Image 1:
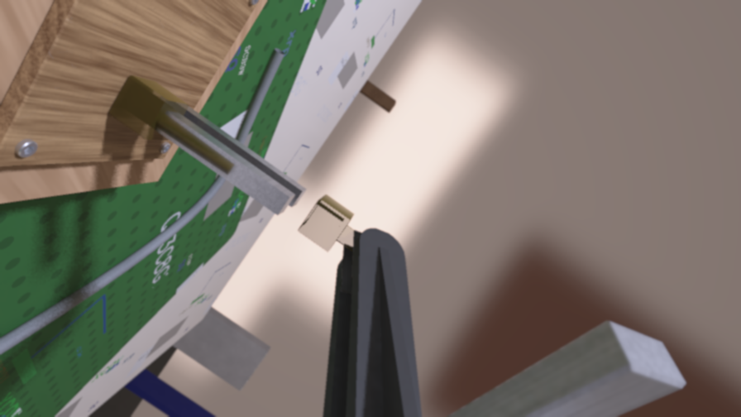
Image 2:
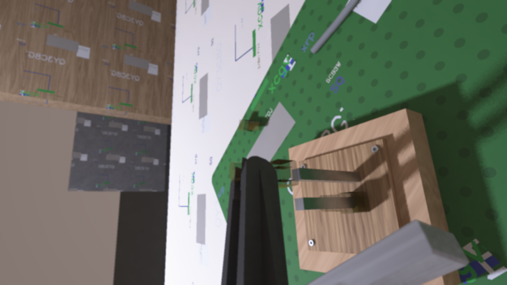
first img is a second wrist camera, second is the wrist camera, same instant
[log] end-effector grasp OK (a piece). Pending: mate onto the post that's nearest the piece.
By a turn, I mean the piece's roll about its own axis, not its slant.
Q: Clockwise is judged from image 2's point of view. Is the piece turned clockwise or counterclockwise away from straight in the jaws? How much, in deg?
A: 25 deg clockwise

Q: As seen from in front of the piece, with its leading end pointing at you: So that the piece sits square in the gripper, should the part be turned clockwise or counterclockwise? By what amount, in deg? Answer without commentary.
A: 25 deg clockwise
